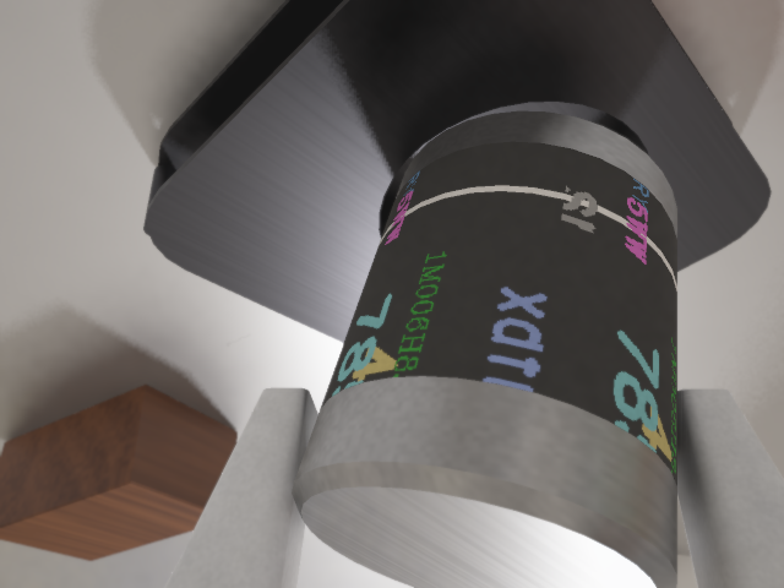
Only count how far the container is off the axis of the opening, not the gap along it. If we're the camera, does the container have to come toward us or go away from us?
away from us
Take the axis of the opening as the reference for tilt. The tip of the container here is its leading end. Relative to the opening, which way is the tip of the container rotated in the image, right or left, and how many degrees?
Right, 19 degrees
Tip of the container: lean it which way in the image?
Left
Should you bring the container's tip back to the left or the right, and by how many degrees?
The left, 19°
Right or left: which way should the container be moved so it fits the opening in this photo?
left
